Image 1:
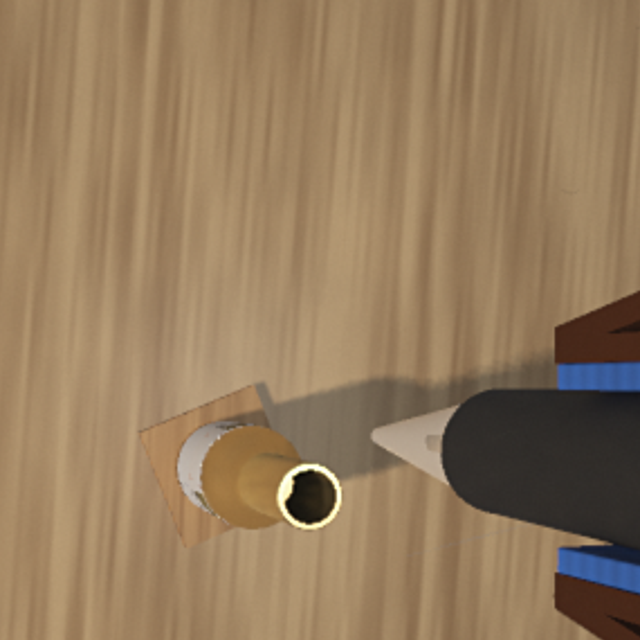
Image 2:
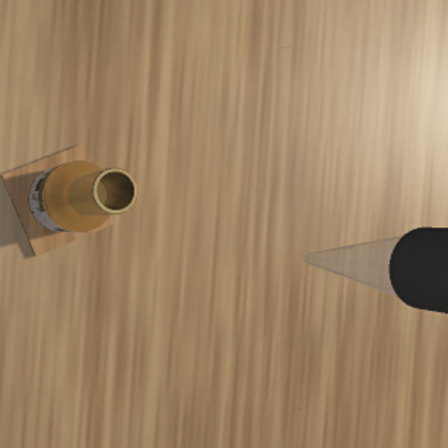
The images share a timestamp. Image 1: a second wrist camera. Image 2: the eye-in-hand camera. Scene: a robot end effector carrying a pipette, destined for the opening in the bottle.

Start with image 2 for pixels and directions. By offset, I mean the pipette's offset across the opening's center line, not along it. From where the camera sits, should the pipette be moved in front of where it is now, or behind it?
in front
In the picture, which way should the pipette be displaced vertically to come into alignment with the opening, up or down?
Up
